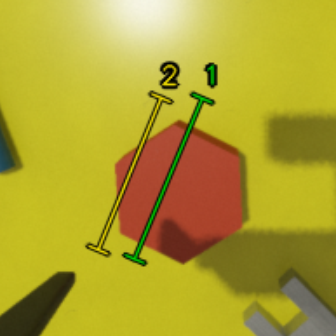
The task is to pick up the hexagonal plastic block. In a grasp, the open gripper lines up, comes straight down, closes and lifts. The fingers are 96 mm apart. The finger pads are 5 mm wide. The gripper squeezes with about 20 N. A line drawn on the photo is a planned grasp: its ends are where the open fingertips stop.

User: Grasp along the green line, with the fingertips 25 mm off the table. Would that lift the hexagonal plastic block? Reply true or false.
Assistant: false
